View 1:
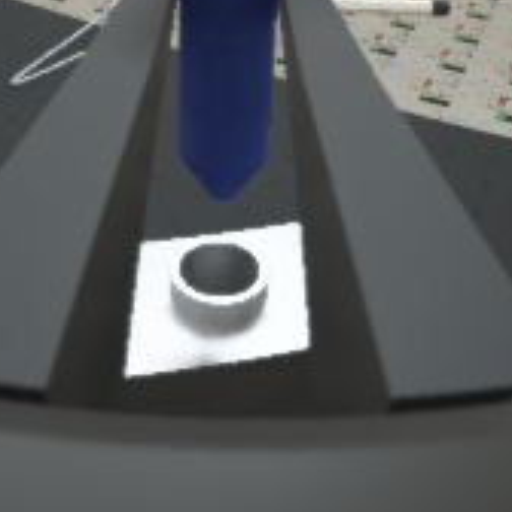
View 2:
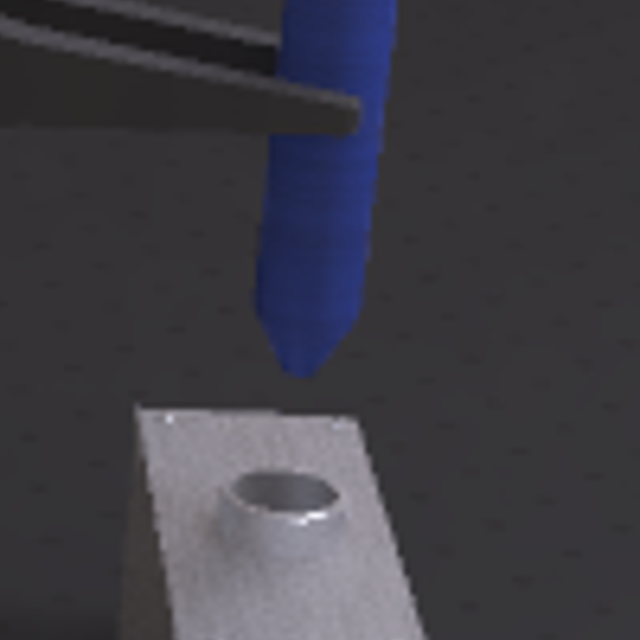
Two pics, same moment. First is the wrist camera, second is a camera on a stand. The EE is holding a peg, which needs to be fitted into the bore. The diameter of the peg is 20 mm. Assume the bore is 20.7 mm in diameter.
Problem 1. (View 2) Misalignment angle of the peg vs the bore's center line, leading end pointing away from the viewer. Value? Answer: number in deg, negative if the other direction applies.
-0.6

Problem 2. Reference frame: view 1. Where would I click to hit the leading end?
[222, 193]

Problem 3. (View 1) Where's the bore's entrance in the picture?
[219, 268]

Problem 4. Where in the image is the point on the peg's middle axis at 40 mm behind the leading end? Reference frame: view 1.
[226, 38]

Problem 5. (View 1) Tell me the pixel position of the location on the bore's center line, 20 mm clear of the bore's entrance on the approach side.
[222, 208]

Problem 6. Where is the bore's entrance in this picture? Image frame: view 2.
[284, 491]

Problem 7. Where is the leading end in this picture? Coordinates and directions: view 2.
[299, 371]

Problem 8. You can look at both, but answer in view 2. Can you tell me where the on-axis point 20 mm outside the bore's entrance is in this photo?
[295, 393]

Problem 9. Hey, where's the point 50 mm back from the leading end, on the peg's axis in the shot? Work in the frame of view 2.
[328, 106]

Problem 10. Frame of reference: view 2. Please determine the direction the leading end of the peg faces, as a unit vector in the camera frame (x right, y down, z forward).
[-0.07, 0.84, 0.54]

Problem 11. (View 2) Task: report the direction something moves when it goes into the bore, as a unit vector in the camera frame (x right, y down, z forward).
[-0.07, 0.84, 0.54]

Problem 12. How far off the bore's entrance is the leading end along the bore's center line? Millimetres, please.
24.4 mm

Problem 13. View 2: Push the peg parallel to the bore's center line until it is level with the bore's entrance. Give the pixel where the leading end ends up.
[285, 491]

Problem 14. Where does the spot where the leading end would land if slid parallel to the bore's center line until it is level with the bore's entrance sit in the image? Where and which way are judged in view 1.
[219, 267]

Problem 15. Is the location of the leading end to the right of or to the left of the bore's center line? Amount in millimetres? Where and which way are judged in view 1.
0.0 mm
